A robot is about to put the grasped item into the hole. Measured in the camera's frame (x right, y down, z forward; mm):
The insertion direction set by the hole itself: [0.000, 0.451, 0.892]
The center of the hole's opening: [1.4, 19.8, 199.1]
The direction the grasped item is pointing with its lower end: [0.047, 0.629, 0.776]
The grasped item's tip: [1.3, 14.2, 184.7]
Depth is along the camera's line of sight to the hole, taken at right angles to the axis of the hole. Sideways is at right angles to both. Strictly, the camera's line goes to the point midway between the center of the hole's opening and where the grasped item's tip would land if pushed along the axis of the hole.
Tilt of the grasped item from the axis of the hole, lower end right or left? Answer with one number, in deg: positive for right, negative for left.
3
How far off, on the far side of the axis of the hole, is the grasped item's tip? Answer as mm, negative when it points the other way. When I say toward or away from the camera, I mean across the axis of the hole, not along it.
-1.6
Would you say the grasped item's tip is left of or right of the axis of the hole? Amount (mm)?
left, 0.1 mm
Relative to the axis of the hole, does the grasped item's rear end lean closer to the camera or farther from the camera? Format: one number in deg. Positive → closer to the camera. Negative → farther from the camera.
-12
